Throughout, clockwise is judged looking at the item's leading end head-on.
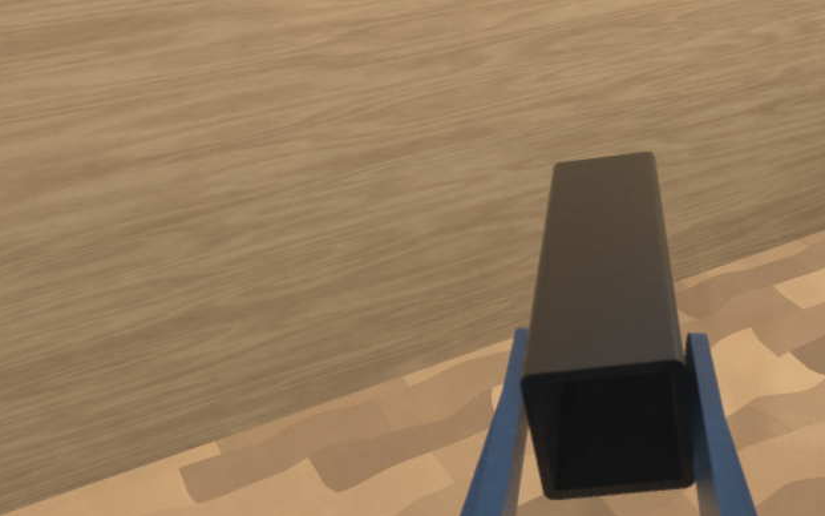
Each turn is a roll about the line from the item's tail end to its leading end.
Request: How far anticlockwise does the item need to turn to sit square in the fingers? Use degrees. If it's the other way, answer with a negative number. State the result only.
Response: 9
